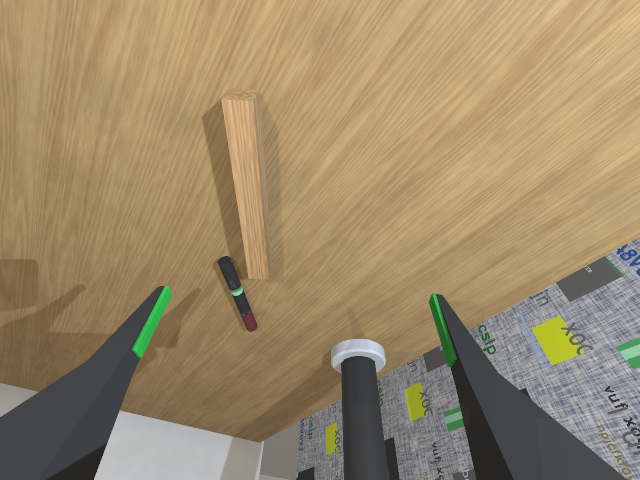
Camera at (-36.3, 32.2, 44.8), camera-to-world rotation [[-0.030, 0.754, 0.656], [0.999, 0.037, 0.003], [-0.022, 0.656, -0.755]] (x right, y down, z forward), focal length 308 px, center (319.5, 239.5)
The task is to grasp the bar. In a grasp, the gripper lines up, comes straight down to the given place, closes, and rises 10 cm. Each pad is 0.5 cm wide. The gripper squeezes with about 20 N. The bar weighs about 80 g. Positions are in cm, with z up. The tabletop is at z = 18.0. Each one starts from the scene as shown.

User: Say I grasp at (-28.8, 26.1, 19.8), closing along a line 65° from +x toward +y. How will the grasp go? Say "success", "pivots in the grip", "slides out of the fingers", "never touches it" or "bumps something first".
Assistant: slides out of the fingers

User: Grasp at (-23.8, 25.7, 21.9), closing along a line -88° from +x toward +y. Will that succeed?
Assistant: No

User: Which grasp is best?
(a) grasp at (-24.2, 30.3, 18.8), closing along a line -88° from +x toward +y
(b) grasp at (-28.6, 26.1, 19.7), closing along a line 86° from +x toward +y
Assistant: (b)

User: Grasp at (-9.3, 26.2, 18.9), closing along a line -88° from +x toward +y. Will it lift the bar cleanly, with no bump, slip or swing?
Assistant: No
